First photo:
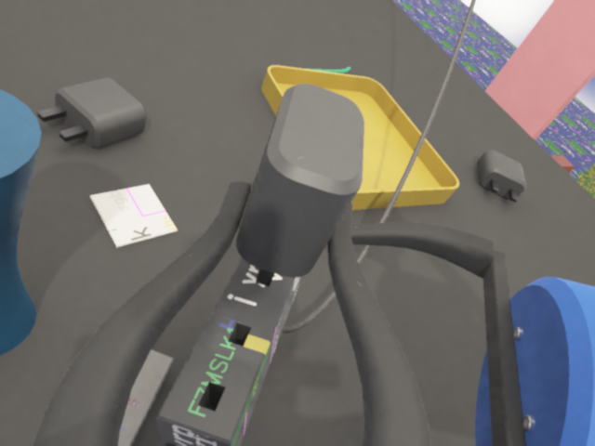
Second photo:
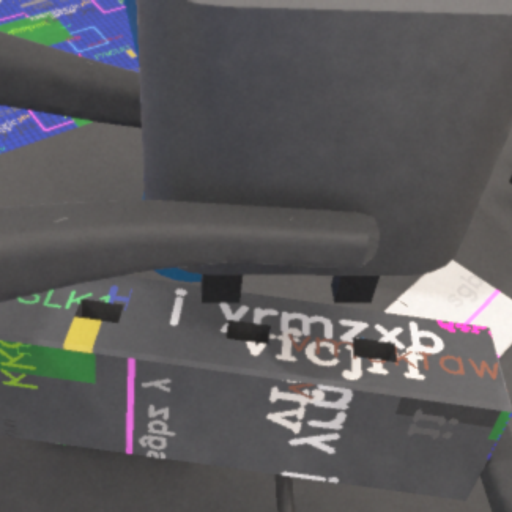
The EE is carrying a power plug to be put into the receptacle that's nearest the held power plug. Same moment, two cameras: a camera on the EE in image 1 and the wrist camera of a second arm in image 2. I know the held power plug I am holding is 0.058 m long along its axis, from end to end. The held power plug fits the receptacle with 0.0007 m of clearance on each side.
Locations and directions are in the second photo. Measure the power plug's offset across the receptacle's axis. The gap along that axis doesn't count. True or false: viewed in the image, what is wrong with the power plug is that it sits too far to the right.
False

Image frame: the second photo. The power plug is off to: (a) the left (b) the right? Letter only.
a

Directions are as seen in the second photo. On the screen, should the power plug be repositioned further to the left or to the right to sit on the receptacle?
It should be repositioned further to the right.

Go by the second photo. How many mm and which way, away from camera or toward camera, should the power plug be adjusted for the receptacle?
1 mm toward the camera.

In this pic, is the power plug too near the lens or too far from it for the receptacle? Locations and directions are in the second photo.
Too far

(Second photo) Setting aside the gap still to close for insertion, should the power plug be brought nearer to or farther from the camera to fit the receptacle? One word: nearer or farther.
nearer

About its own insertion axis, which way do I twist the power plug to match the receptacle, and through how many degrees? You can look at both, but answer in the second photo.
Clockwise, through 9 degrees.

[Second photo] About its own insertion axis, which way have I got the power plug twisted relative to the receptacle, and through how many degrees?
Counterclockwise, through 9 degrees.

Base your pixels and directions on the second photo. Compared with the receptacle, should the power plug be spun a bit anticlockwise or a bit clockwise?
clockwise

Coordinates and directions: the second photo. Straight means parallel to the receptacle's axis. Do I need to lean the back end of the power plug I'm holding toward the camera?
No.
